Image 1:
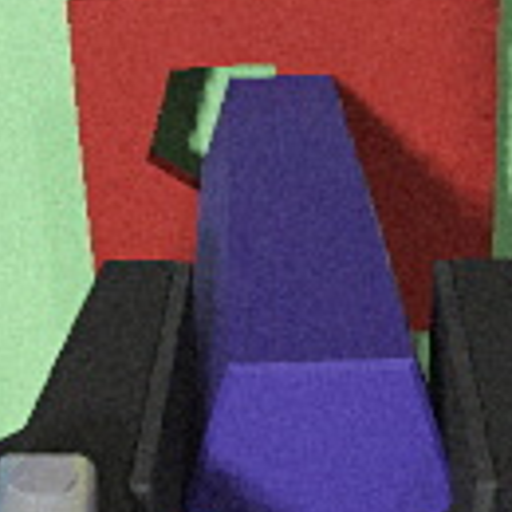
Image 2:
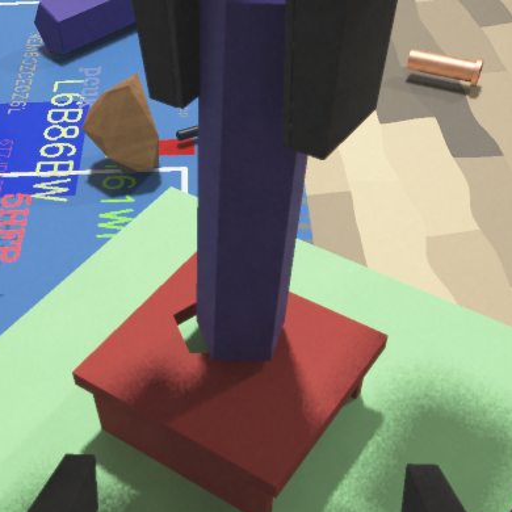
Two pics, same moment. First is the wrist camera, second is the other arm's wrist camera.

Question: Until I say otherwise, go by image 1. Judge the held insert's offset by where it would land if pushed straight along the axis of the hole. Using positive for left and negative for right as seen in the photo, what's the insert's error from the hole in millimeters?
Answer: -8.1 mm
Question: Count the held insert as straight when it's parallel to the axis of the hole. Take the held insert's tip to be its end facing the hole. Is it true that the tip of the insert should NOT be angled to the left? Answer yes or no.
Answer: yes
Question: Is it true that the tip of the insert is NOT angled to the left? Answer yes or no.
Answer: no
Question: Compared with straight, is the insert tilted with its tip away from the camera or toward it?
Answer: It's tilted with its tip away from the camera.
